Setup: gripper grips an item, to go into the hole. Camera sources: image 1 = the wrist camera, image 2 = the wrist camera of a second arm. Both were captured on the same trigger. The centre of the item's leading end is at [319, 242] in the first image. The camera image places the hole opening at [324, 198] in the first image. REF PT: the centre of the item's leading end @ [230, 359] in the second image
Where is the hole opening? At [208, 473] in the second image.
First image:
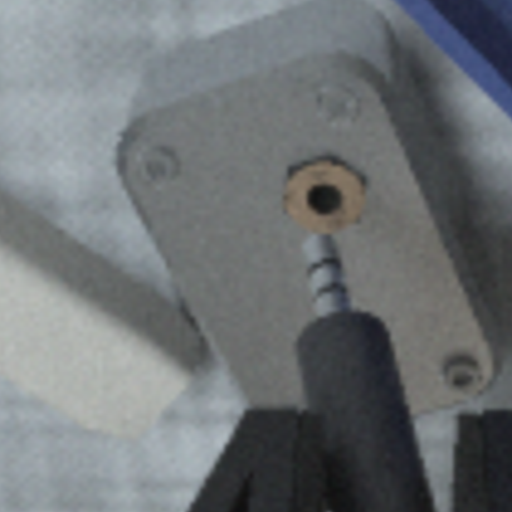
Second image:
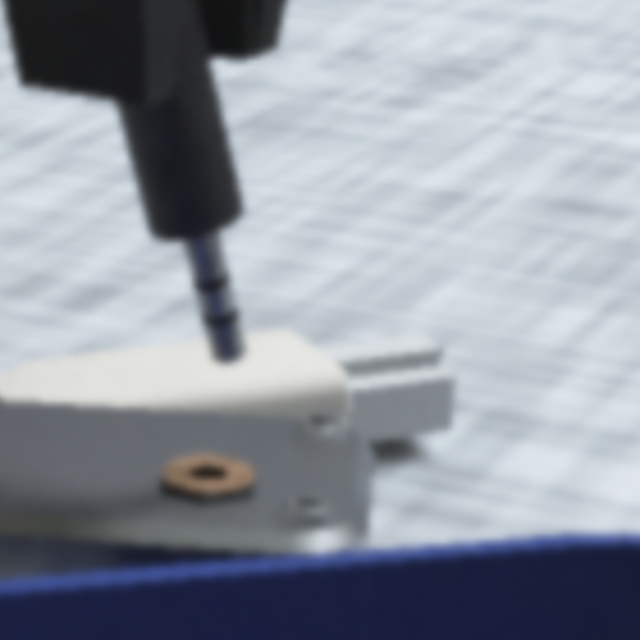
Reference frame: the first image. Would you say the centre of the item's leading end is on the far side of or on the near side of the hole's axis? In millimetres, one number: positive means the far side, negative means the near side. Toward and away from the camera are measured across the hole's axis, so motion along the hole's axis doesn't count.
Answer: -1.8

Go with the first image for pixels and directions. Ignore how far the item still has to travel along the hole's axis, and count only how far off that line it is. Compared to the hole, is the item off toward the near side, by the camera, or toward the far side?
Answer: Toward the near side, 1.8 mm.

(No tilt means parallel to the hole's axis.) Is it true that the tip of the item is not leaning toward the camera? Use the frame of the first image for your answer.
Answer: No

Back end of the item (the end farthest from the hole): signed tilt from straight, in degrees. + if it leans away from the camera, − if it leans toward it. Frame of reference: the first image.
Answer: 10°
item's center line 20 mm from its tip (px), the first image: [353, 391]
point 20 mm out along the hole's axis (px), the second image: [216, 268]
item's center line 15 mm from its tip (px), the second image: [194, 209]
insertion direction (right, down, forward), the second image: [-0.02, 0.89, 0.46]
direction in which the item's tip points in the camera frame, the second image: [0.24, 0.83, 0.51]
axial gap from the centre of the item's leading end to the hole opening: 11.6 mm
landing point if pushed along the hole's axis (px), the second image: [225, 476]
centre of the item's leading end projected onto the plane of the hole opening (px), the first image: [323, 184]

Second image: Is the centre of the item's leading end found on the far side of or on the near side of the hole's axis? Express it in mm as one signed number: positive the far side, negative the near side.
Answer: -0.7

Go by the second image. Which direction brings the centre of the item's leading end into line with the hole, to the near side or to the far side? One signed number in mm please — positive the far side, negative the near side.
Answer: 0.7
